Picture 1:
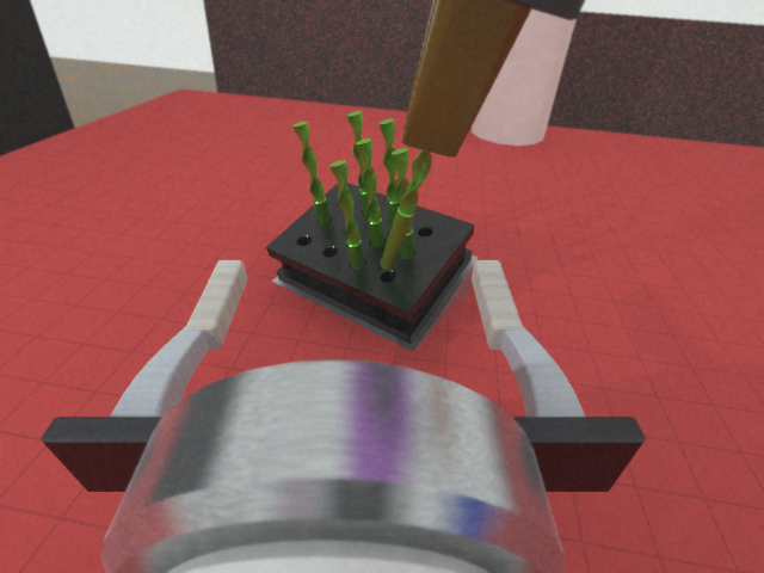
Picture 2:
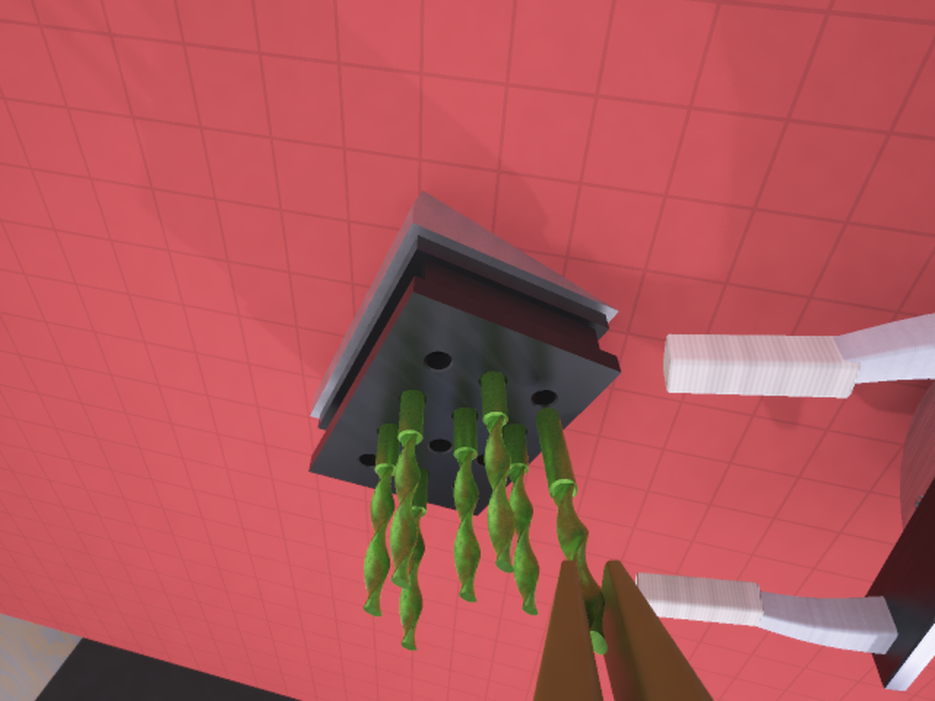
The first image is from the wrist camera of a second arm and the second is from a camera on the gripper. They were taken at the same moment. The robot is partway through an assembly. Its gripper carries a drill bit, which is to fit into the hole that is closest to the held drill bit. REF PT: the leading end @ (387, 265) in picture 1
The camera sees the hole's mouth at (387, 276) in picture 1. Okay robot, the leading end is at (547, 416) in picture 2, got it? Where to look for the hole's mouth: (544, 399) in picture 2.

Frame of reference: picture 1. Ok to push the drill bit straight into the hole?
No. Tilt the drill bit's tail end 18° left and 3° away from the camera, pivoting on its leading end. Then slide it straight in.
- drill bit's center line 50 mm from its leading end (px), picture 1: (420, 166)
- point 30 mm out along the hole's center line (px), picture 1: (380, 223)
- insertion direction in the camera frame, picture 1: [0.10, 0.65, 0.75]
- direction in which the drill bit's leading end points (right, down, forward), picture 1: [-0.22, 0.63, 0.75]
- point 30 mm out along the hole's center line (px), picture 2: (557, 494)
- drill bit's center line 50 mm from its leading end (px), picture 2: (578, 557)
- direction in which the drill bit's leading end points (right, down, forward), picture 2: [0.00, -0.44, 0.90]
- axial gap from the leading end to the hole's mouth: 6 mm
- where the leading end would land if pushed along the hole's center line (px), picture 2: (544, 398)
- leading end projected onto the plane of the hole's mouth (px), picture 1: (388, 276)

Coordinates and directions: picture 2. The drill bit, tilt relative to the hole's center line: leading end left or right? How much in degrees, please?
left, 2°

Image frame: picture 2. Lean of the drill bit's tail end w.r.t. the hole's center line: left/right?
right
